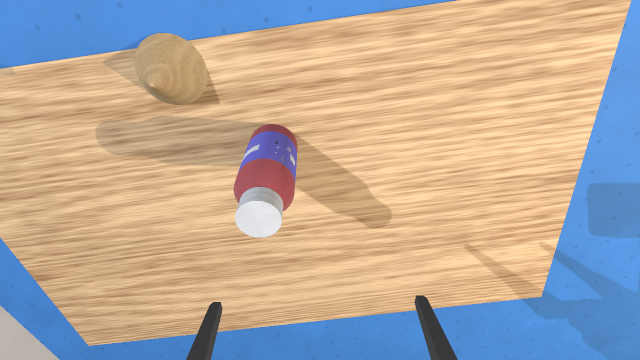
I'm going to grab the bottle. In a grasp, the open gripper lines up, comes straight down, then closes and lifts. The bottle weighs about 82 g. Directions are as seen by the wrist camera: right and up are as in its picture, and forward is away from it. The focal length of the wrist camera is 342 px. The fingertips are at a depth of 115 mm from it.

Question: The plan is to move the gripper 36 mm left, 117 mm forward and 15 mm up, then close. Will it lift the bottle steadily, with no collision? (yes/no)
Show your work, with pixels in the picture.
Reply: Open fingertips: (218, 219) and (314, 216)
Their height above the table: 81 mm
Way in: clear.
The fingers overlap it by 21 mm from their tips.
They meet a corner or a slope.
That's too steep for friction to hold.
Answer: no
